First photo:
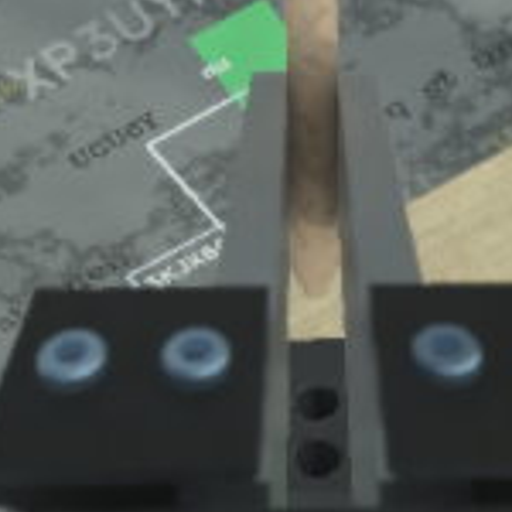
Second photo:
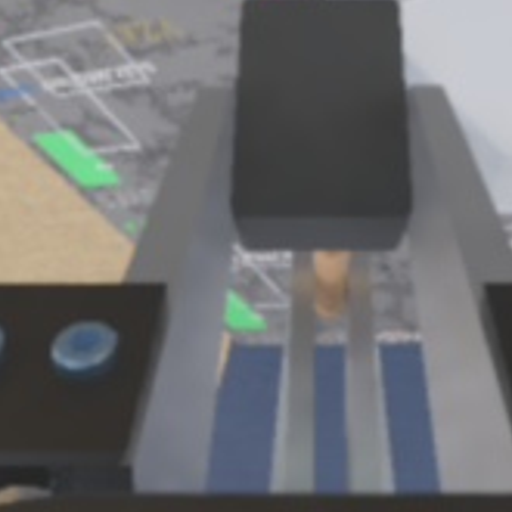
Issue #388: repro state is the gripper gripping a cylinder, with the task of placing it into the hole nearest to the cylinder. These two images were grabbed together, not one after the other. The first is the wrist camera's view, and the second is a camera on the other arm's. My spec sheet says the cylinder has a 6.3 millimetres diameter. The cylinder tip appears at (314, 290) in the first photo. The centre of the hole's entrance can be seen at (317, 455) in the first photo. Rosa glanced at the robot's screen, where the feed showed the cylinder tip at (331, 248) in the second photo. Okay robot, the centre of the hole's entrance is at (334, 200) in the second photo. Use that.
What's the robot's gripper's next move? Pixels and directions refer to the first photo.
It's lined up and straight, so push it straight in.
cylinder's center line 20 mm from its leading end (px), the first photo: (313, 158)
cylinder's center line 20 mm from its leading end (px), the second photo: (330, 275)
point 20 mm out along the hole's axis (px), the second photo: (332, 236)
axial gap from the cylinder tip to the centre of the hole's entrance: 27.5 mm
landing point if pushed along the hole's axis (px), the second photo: (334, 200)
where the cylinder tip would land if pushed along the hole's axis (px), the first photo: (316, 455)
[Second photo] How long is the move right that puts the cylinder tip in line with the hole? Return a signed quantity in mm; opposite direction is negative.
0.0
